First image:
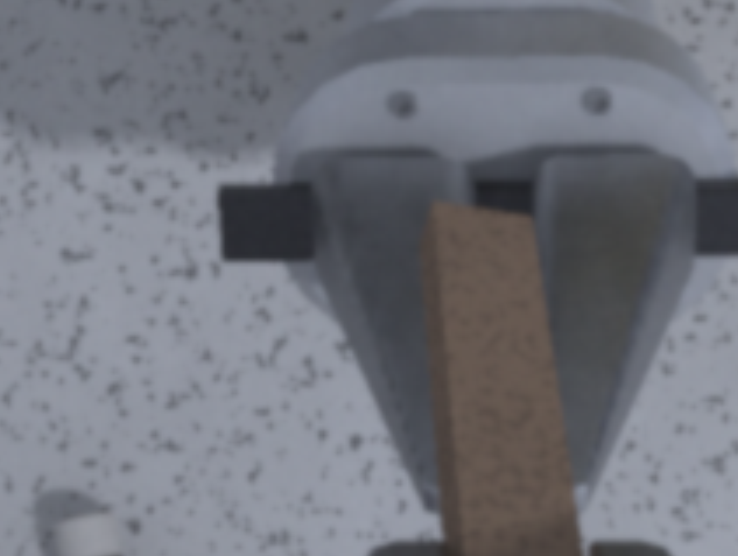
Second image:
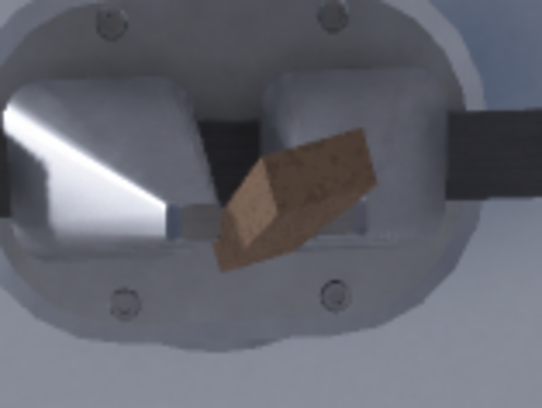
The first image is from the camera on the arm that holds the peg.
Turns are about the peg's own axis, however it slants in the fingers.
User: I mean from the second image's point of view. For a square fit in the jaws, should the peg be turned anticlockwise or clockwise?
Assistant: Clockwise
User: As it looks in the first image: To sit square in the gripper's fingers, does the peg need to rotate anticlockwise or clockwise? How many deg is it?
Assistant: 14 deg anticlockwise
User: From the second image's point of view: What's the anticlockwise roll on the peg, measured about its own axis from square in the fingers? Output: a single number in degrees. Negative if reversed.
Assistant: +14
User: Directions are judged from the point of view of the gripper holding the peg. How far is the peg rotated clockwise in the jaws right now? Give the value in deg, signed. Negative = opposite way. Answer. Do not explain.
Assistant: +14
